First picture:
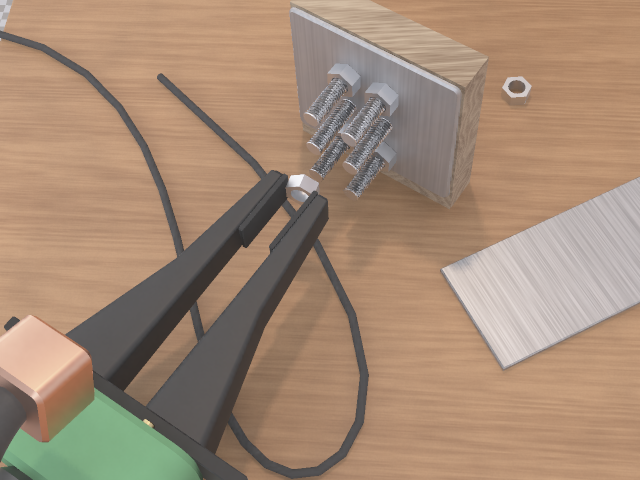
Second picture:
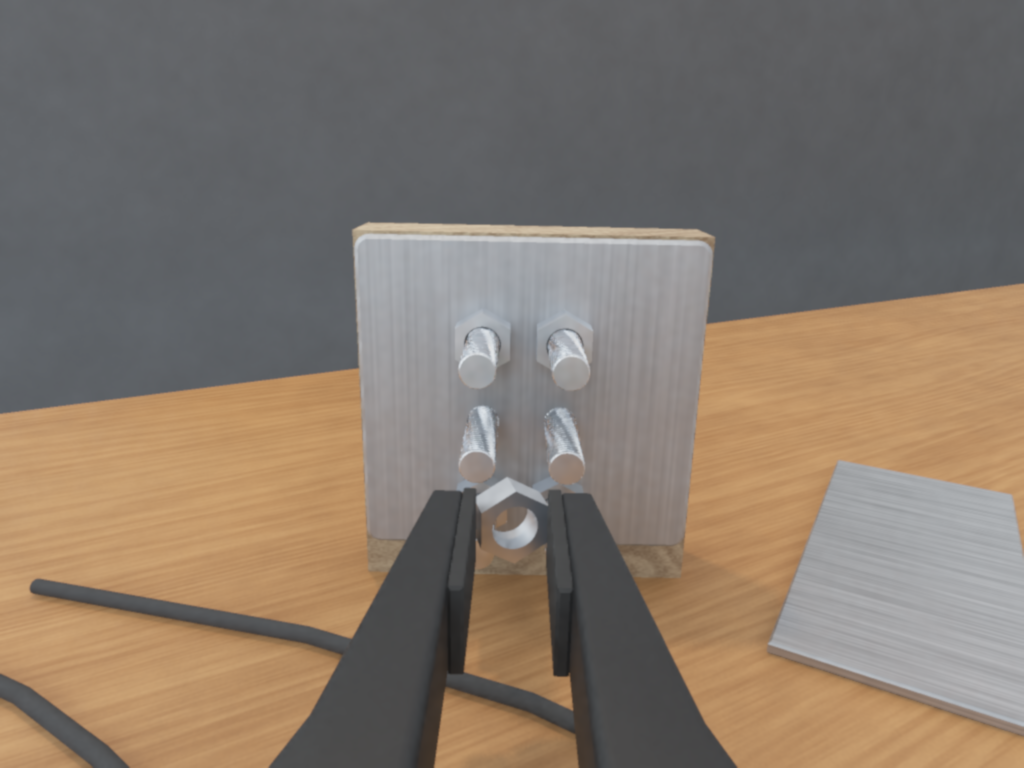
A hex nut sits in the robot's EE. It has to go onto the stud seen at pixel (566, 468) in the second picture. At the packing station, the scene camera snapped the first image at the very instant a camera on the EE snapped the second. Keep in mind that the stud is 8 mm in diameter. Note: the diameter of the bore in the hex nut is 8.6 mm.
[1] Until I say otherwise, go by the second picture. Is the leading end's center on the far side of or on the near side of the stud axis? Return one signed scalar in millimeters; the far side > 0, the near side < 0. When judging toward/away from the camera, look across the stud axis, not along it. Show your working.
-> The second picture: leading end at x=506, y=511, stud at x=566, y=468
The first picture: leading end at x=305, y=183, stud at x=349, y=168
Let g be the gap along the axis, d the offset away from the second picture's camera, and s the offset to the right in the second picture
s ≈ -12.7 mm
In the second picture it looks 6.5 mm out along the axis: 0.41 g + 0.91 d + 0.09 s = 6.5
In the first picture it looks 16.9 mm out along the axis: 0.89 g + 0.41 d - 0.2 s = 16.9
Solving: g = 15.5 mm, d = 1.4 mm
=> 1.4
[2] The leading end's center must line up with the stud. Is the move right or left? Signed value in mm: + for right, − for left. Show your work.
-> Leading end at x=506, y=511, stud at x=566, y=468
Gap along the axis ≈ 15.5 mm
Pushed straight on, it lands at x=507, y=477
Its miss has a component of 59.8 px left
Scale that way ≈ 4.7 px/mm
Offset = 59.8 / 4.7 = 12.7 mm
=> 12.7
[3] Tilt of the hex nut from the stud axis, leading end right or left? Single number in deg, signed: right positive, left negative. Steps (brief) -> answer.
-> Leading end at x=506, y=511
10 mm back along its center line: x=519, y=536
If it were straight, that would be at x=505, y=537
The difference has a component of 14.4 px right
At about 5.54 px/mm, that's 14.4 / 5.54 = 2.6 mm
Its back end leans asin(2.6 / 10) = 15° that way, so its leading end points left
=> -15
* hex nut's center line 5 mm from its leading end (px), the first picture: x=301, y=192
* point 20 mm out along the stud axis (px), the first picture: x=323, y=201
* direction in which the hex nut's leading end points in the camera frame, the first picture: [0.33, -0.81, 0.48]
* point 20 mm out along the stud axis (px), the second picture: x=573, y=513
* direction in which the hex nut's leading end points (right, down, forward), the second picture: [-0.25, -0.28, 0.92]
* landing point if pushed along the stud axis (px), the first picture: x=325, y=158
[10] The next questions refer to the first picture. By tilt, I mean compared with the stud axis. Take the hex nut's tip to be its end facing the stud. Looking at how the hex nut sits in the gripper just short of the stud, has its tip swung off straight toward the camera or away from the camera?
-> Its tip has swung 7° away from the camera.
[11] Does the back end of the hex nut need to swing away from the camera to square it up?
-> Yes
